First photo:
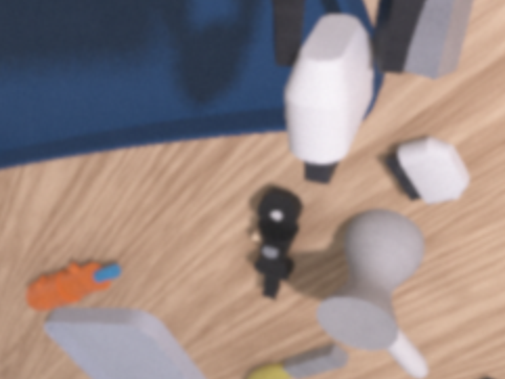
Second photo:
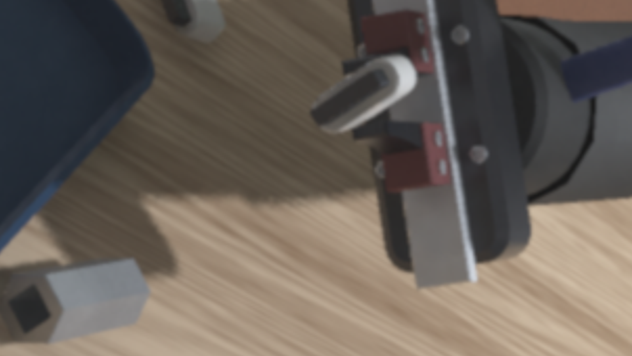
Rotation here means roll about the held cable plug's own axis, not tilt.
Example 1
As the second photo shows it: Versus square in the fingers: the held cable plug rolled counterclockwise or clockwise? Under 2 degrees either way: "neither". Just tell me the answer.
Counterclockwise

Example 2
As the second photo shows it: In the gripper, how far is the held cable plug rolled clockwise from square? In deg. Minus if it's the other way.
-21
